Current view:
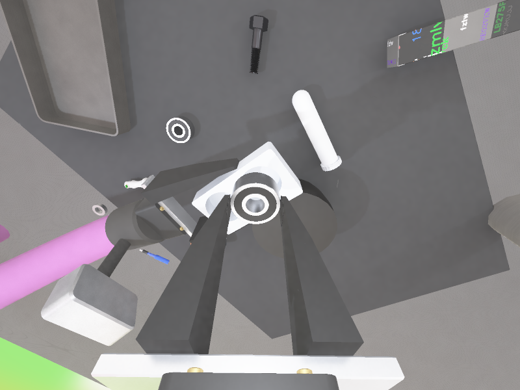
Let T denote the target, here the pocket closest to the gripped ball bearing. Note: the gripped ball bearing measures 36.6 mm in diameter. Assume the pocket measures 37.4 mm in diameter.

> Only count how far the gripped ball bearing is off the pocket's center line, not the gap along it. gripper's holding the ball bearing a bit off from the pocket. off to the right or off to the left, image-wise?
to the left

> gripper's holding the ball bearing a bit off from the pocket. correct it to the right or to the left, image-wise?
to the right

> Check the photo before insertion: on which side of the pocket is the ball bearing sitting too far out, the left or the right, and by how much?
The left, 4 mm

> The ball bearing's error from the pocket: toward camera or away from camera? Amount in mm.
Toward camera, 7 mm.

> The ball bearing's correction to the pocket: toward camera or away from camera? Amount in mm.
Away from camera, 7 mm.

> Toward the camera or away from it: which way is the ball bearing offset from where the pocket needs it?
Toward
